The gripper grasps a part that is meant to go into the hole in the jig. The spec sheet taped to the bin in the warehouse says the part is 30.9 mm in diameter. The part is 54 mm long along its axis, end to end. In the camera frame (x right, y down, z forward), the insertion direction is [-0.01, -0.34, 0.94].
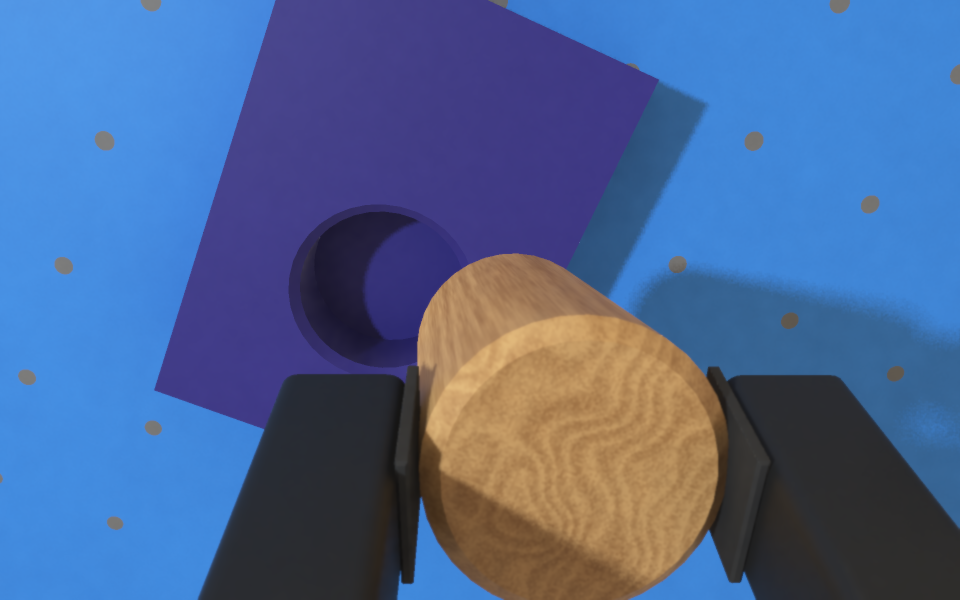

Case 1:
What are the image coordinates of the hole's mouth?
(382, 295)

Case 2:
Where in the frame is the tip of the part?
(510, 344)

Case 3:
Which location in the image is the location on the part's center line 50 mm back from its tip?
(573, 461)

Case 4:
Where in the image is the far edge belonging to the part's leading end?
(501, 421)

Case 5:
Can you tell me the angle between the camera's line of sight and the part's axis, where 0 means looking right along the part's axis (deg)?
15°

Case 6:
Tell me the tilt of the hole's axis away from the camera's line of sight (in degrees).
21°

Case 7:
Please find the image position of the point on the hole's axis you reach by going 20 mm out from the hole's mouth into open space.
(370, 331)

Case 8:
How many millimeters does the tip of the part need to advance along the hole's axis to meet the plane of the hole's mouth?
37.2 mm

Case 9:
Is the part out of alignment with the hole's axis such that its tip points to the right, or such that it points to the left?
Left

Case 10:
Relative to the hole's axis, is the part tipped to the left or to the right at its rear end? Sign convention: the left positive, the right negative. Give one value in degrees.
-3

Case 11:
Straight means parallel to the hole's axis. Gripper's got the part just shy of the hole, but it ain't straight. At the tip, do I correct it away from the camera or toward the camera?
Toward

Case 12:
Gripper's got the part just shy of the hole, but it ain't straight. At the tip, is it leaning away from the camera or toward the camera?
Away

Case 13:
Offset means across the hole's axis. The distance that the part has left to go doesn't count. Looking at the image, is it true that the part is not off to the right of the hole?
No

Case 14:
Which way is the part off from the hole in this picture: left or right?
right

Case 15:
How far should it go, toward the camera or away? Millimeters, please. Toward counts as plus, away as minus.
-7.6 mm

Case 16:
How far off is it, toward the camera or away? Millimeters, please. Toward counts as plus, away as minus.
+7.6 mm
